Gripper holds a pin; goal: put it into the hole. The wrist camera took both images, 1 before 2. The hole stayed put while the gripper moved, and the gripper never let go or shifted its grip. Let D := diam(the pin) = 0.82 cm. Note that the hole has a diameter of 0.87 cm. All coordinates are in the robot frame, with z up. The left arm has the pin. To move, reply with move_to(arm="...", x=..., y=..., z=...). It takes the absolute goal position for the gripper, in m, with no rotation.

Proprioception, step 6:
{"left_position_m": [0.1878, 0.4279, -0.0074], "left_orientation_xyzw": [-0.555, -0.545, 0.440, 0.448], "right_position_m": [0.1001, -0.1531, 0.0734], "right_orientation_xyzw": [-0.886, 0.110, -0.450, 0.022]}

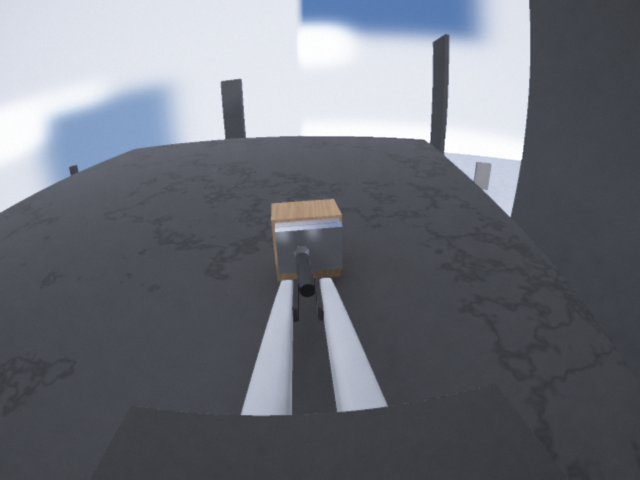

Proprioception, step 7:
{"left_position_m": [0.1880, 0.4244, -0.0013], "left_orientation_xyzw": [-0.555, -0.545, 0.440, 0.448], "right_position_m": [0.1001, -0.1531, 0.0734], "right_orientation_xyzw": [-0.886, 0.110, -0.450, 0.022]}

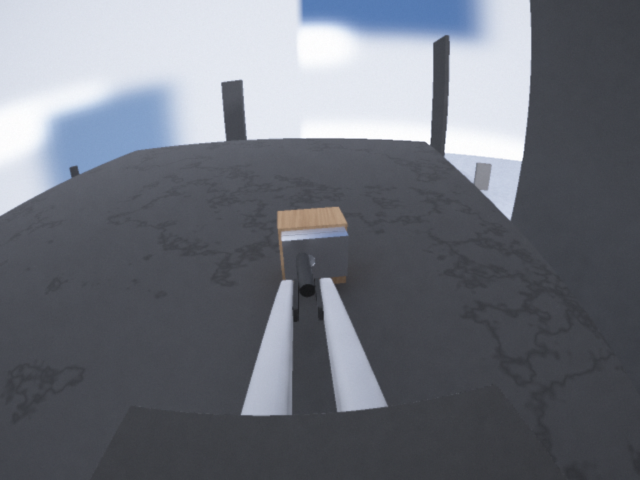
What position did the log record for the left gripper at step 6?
[0.1878, 0.4279, -0.0074]
